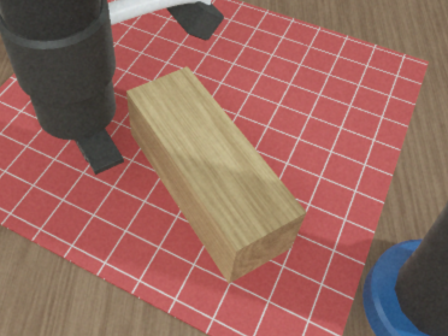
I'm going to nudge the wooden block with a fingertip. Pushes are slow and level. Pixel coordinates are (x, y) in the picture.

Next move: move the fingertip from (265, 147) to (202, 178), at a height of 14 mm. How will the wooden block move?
It slides along with almost no turn.
